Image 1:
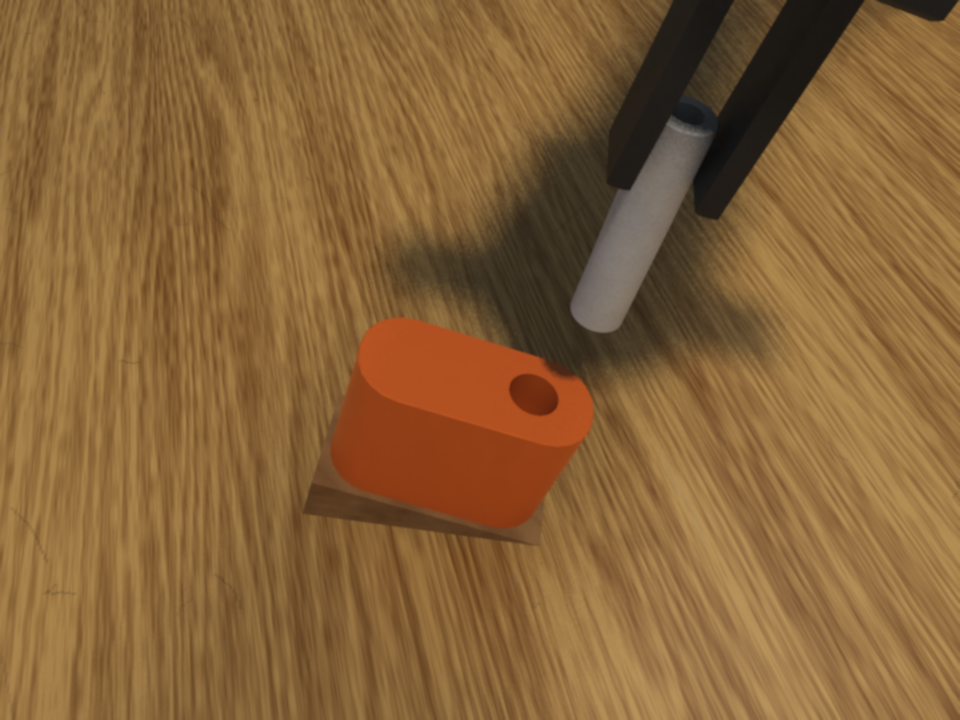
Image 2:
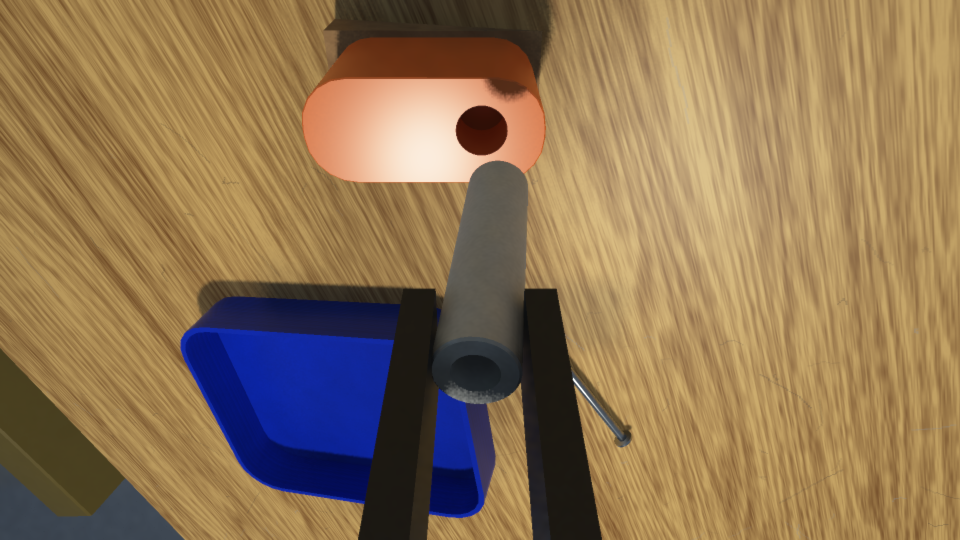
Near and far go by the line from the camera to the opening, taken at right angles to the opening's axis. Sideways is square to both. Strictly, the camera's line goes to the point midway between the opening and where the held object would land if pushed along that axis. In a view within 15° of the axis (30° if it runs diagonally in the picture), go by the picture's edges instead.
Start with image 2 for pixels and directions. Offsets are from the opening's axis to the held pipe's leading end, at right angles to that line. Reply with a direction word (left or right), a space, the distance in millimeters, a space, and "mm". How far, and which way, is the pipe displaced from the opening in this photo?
right 3 mm
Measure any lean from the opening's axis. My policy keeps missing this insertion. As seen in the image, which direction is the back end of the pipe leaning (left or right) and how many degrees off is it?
Left, 5 degrees
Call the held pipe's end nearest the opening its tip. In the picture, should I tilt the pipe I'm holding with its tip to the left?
Yes
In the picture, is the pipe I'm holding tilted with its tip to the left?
No
